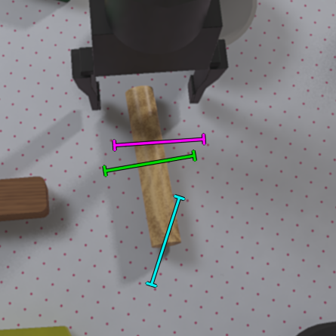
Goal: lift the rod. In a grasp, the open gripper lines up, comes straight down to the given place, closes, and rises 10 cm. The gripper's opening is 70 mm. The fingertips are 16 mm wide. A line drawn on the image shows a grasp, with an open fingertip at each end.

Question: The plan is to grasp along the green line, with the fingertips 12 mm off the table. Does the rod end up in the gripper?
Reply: Yes.
